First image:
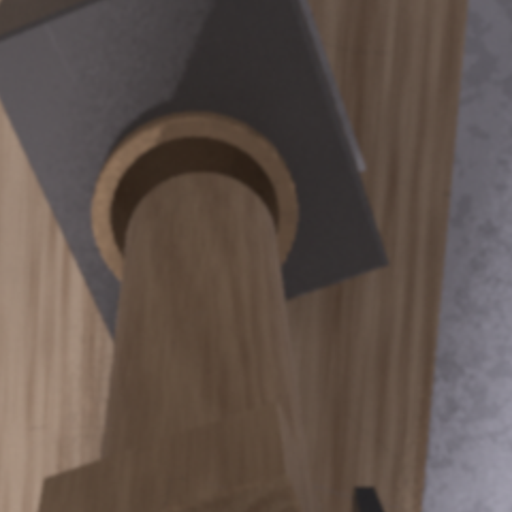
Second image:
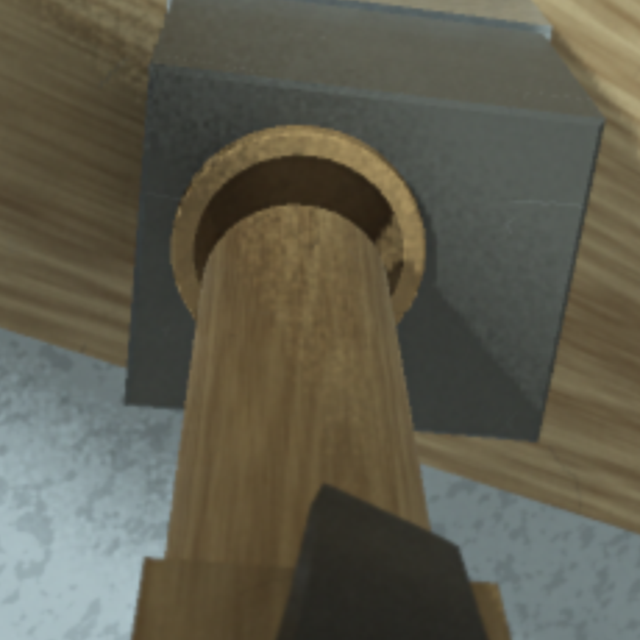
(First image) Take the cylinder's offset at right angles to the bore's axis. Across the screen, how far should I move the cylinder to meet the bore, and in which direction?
1 mm to the left
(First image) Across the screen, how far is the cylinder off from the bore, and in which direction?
1 mm to the right
